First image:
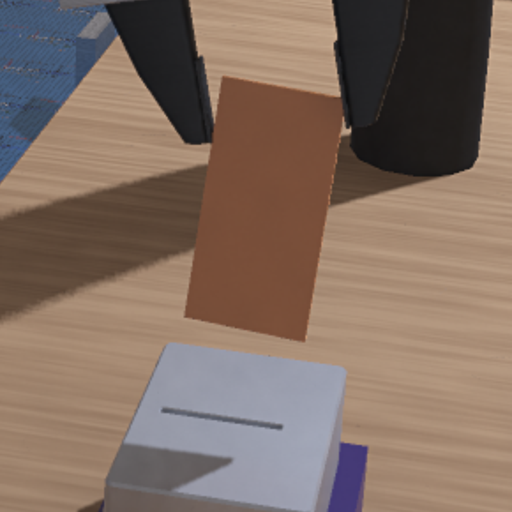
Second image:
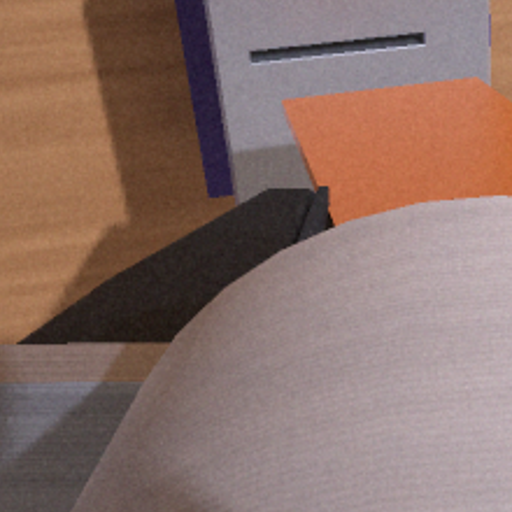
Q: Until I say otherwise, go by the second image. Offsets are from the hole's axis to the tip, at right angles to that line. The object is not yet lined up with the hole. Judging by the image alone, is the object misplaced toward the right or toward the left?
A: Toward the right
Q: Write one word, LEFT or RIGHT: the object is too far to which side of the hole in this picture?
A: RIGHT
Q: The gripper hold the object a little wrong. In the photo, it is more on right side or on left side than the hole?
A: Right side
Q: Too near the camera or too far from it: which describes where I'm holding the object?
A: Too near the camera.
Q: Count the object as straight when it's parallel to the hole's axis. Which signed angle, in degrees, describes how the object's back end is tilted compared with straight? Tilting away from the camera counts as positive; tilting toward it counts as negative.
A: -10°
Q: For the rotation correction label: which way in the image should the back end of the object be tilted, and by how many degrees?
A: Left, 6°
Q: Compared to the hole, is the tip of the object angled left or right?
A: Left.
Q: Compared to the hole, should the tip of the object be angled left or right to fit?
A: Right.
